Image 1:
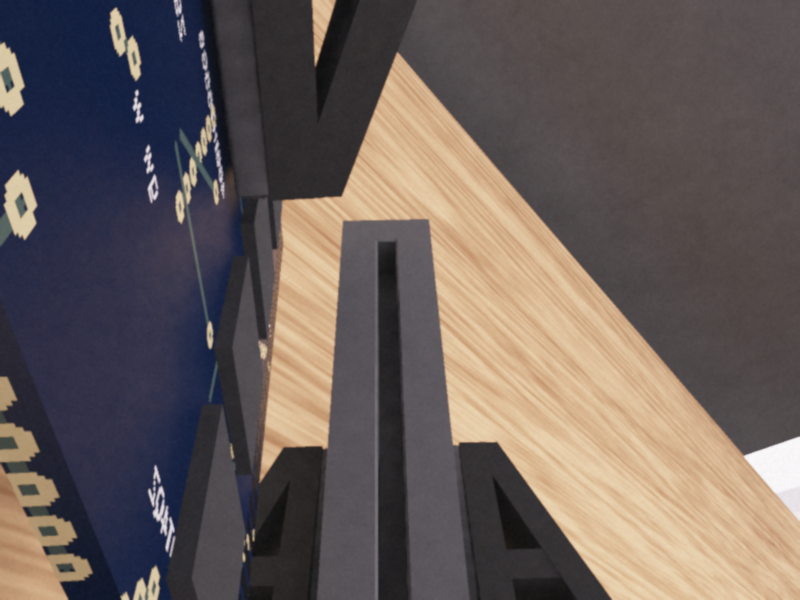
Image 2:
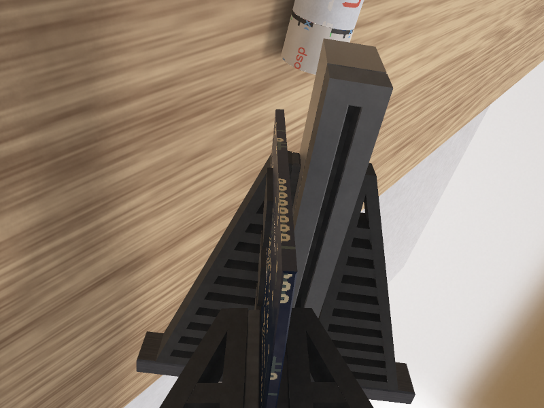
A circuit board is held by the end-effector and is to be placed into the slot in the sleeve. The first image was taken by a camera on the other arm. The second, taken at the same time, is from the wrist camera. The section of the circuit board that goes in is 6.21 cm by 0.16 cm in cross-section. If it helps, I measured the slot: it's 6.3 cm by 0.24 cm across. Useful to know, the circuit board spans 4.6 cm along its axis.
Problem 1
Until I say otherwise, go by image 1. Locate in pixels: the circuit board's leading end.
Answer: [256, 424]
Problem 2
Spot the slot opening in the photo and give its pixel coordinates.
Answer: [390, 429]
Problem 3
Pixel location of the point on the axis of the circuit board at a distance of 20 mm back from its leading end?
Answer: [230, 237]
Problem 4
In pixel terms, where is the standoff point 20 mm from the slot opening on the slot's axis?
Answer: [385, 268]
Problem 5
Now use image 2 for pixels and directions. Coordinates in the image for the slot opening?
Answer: [320, 230]
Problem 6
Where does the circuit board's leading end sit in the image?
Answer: [266, 238]
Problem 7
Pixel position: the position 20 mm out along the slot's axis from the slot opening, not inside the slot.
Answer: [324, 296]
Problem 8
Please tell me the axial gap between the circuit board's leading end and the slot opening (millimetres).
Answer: 3.4
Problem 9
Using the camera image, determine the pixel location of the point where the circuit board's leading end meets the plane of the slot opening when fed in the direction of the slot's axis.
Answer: [267, 228]
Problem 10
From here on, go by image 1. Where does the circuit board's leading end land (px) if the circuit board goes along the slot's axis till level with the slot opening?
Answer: [262, 447]
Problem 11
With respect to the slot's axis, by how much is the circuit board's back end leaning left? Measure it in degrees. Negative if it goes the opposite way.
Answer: -3
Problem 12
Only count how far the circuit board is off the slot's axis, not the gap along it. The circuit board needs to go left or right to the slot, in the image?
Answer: Right
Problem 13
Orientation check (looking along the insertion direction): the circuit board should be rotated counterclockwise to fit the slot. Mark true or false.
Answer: False
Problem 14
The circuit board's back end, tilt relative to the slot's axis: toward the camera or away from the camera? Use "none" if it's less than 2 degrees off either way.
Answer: Away
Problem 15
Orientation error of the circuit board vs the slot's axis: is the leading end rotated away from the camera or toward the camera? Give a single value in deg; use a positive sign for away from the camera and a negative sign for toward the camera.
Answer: -4
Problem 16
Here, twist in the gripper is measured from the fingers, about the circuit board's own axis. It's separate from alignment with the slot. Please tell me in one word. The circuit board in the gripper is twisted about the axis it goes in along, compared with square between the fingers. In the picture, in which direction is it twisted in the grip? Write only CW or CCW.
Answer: CW
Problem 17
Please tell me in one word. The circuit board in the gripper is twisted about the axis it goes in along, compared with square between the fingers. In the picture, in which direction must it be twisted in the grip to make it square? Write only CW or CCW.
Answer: CCW
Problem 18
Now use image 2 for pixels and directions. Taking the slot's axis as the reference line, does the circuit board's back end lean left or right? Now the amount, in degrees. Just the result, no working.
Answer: 3 degrees right
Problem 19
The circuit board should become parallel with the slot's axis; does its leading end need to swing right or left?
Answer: Right
